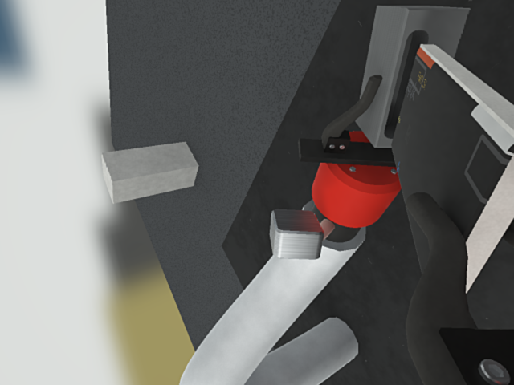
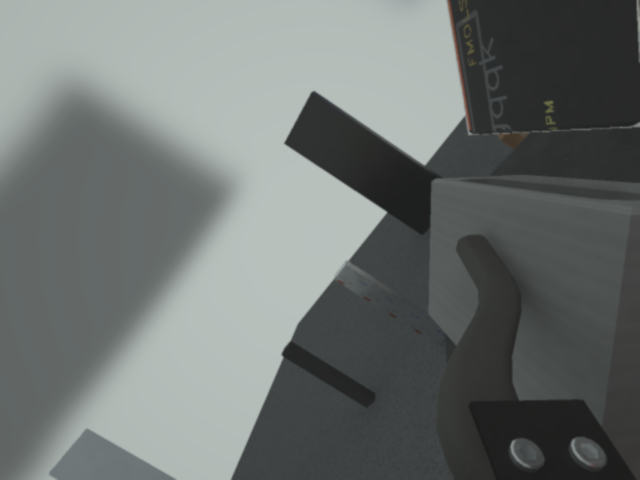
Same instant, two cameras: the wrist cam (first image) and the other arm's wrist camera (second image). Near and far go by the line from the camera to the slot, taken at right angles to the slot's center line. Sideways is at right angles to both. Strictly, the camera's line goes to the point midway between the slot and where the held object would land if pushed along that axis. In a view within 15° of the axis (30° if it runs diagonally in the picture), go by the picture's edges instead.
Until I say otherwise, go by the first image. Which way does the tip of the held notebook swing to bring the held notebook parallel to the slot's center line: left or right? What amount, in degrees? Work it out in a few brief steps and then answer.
Tip at [411, 102]
50 mm back along its center line: [428, 137]
If it were straight, that would be at [456, 135]
The difference has a component of 25.9 px left
At about 2.23 px/mm, that's 25.9 / 2.23 = 11.6 mm
Its back end leans asin(11.6 / 50) = 13° that way, so its tip points right
Final answer: Left, 13°

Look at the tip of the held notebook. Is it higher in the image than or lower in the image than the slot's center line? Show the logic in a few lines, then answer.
Tip at [411, 102], slot at [404, 89]
Gap along the axis ≈ 13.8 mm
Pushed straight in, it lands at [401, 95]
Its miss has a component of 6.4 px toward the bottom of the picture
Scale that way ≈ 1.69 px/mm
Offset = 6.4 / 1.69 = 3.8 mm
Final answer: Lower

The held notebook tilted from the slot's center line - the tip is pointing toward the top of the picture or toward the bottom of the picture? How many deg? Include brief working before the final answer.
Tip at [411, 102]
50 mm back along its center line: [428, 137]
If it were straight, that would be at [456, 135]
The difference has a component of 3.8 px toward the bottom of the picture
At about 2.21 px/mm, that's 3.8 / 2.21 = 1.7 mm
Its back end leans asin(1.7 / 50) = 2° that way, so its tip points toward the top of the picture
Final answer: Up, 2°
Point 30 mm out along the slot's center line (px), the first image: [426, 104]
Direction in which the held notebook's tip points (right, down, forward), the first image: [0.25, -0.56, 0.79]
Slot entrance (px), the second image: [531, 186]
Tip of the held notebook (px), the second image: [543, 128]
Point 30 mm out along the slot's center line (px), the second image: [541, 57]
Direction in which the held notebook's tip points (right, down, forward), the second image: [0.27, 0.93, 0.26]
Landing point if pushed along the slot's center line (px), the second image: [538, 187]
